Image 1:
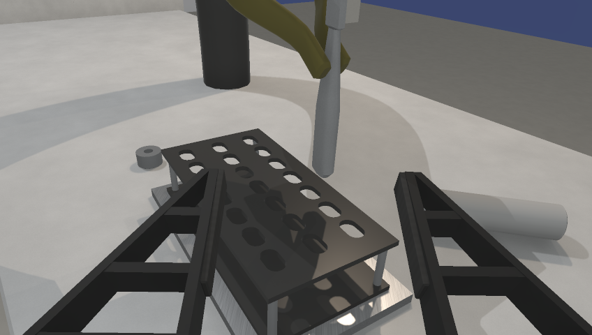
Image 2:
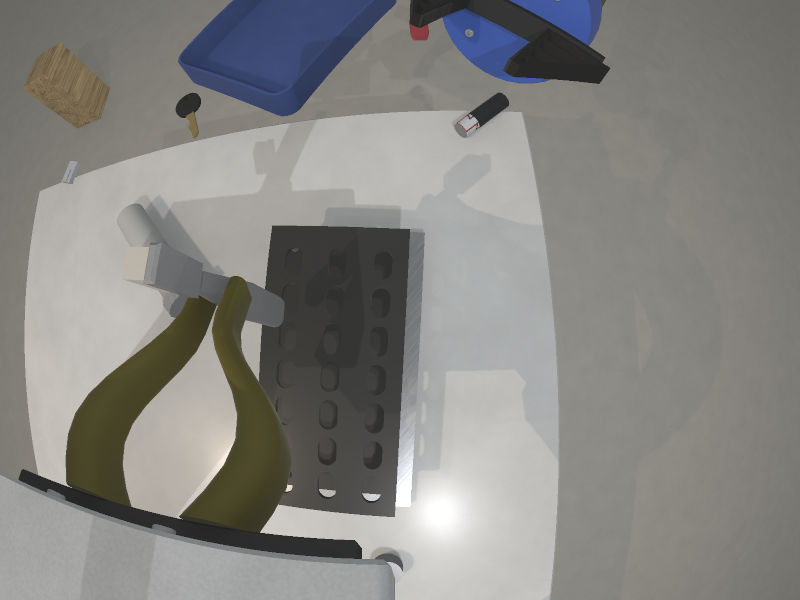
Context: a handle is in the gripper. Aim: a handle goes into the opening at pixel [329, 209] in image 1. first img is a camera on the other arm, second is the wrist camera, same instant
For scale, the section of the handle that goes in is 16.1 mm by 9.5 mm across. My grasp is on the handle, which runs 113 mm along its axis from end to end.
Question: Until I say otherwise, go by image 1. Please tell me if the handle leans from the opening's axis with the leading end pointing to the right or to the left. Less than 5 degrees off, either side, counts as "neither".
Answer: neither
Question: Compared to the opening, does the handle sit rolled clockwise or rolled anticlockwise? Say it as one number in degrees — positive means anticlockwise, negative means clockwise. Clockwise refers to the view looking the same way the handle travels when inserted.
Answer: -0.8
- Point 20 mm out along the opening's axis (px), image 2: (279,293)
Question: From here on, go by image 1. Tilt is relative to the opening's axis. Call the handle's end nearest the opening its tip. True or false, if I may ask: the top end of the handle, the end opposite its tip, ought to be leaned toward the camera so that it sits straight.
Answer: False
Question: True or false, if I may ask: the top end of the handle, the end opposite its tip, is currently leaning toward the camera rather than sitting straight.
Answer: True
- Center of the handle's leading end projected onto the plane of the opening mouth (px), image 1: (320,200)
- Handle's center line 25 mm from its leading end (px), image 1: (325,137)
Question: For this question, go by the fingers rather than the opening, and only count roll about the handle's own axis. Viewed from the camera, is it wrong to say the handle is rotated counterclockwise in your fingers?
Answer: Yes
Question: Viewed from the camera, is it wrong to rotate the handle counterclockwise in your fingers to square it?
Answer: No
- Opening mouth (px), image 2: (290,298)
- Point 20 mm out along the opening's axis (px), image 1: (332,181)
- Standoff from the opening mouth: 20.2 mm
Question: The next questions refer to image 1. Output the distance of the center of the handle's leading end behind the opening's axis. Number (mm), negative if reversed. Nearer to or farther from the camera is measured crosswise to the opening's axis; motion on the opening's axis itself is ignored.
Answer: 8.0
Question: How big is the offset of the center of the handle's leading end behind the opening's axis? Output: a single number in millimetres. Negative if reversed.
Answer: 8.0
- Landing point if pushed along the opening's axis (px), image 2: (289,315)
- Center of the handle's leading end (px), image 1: (322,173)
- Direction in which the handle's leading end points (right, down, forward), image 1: [-0.04, 0.84, 0.54]
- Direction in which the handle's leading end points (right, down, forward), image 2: [-0.01, 0.13, 0.99]
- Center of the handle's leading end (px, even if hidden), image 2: (277,312)
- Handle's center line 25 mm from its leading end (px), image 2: (261,306)
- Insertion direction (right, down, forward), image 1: [-0.04, 0.86, 0.50]
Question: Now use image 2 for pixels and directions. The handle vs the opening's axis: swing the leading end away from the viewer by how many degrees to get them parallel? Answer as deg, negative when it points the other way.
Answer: -0.6
